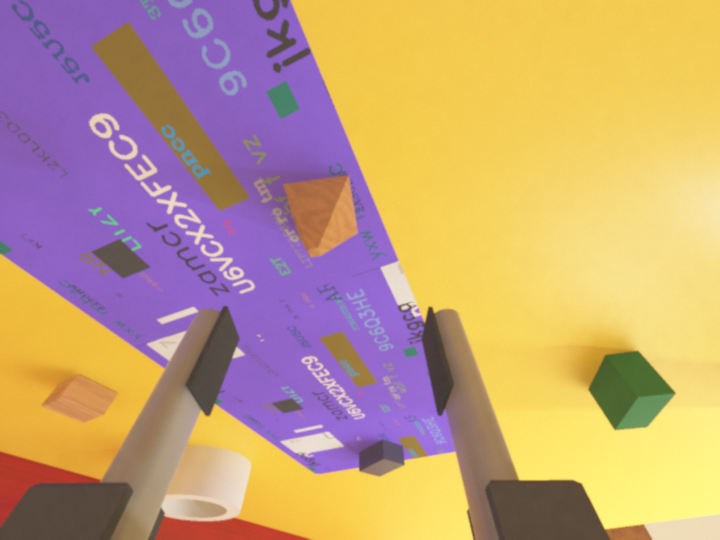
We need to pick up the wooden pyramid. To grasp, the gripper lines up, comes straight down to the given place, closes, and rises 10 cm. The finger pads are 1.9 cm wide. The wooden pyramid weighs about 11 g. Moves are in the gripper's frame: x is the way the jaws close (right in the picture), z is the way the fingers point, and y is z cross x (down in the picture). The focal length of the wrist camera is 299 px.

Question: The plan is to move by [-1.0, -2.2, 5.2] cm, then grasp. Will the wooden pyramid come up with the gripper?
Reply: Yes

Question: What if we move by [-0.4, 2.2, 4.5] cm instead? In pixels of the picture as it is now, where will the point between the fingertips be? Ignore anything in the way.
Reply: [331, 287]

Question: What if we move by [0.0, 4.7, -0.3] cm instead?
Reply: [334, 393]
